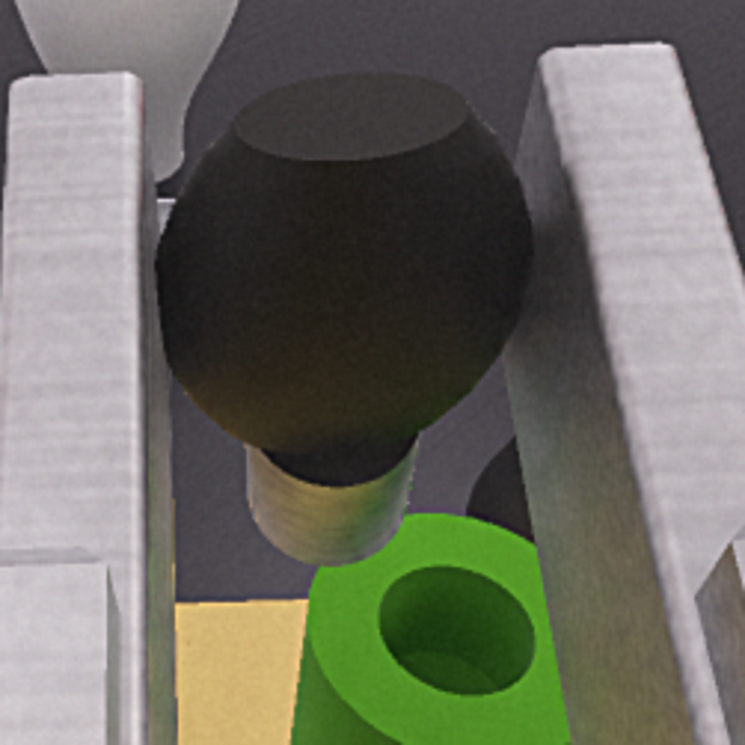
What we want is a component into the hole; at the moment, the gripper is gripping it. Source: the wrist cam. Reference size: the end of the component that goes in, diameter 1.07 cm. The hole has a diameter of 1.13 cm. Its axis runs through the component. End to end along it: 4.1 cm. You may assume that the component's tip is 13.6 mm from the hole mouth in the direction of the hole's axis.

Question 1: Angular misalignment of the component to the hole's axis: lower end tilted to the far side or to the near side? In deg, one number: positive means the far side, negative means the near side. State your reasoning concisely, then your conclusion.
If it were straight, the component would be seen about 44° from end-on
It's seen about 23° from end-on
Its top leans 44 - 23 = 21° to the near side, so its lower end points to the far side
Final answer: 21
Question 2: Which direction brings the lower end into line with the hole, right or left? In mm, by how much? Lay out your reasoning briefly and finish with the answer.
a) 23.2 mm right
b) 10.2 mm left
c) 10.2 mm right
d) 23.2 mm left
Lower end at (327, 491), hole at (456, 627)
Gap along the axis ≈ 13.6 mm
Pushed straight in, it lands at (309, 624)
Its miss has a component of 145.8 px left
Scale that way ≈ 14.24 px/mm
Offset = 145.8 / 14.24 = 10.2 mm
Final answer: c
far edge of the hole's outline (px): (463, 568)
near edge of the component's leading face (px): (312, 563)
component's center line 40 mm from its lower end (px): (350, 132)
